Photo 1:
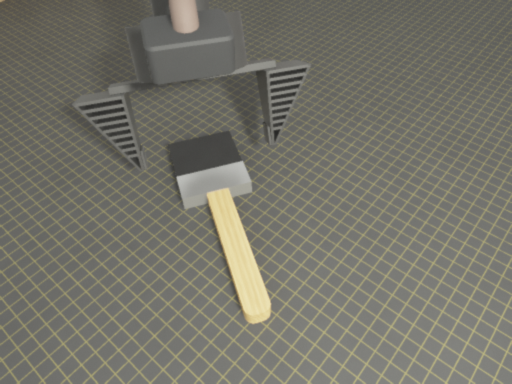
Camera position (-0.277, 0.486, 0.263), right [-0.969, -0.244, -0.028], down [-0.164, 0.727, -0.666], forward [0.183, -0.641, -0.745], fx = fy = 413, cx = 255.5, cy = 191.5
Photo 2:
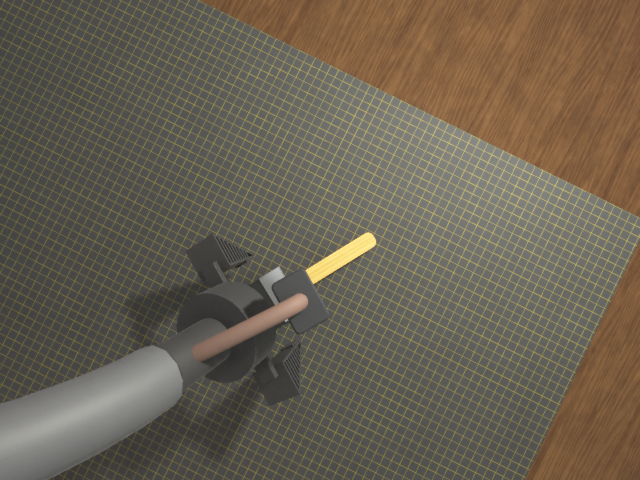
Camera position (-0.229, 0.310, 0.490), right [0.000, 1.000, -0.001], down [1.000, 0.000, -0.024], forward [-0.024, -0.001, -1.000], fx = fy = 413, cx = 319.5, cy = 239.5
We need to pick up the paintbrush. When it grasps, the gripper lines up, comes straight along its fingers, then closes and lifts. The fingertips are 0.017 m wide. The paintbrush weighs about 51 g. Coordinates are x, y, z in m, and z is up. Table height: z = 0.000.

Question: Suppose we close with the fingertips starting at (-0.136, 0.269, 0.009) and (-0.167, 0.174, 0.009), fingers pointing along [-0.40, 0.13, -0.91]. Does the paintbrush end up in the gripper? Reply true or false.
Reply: false
